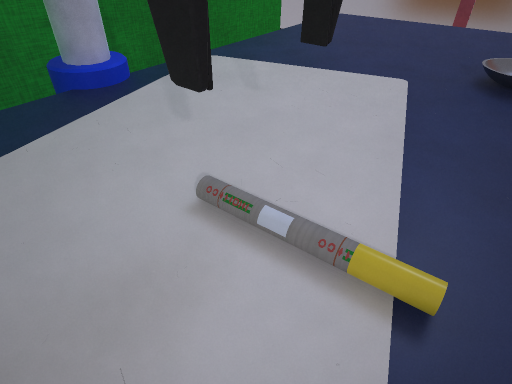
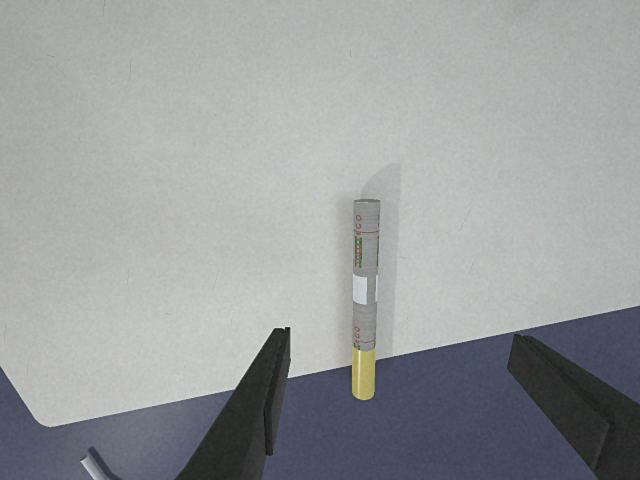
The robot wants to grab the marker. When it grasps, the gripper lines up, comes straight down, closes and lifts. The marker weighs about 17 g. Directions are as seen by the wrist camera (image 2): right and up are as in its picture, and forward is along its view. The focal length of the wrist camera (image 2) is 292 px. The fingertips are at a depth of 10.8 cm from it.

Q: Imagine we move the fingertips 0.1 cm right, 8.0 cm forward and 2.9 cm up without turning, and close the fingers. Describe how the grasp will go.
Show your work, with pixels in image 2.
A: Open fingertips: (305, 254) and (430, 257)
Their height above the table: 0.7 cm
Way in: clear.
The fingers overlap it by 0.9 cm from their tips.
Width at the pads: 1.5 cm
Once gripped, the pads press on it head-on.
Weight: about 17 g
Center of mass: (364, 305), 3.5 cm horizontally from the middle of where it's gripped
The pads can hold that.
Answer: It's held firmly, and lifts cleanly.

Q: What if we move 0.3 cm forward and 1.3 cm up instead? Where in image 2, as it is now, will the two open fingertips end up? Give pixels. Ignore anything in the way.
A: (291, 307) and (504, 313)

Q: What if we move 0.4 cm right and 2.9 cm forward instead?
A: (304, 322) and (476, 327)

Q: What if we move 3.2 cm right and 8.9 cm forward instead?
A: (350, 297) and (470, 300)

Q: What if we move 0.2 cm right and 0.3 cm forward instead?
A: (297, 340) and (510, 347)

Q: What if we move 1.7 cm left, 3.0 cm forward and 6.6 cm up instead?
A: (261, 181) and (432, 184)
